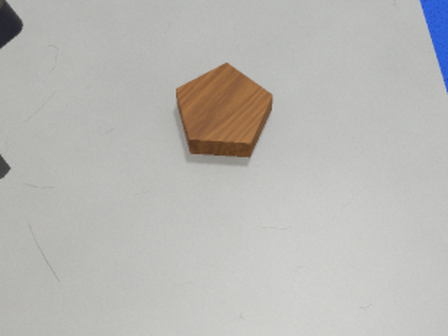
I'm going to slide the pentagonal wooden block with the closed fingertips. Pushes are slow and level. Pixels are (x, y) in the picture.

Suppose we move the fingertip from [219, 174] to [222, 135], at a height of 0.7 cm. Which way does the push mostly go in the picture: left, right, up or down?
up

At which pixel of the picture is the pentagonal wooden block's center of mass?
[223, 112]

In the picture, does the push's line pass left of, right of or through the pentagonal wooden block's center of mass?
Through it

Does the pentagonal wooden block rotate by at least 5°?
No
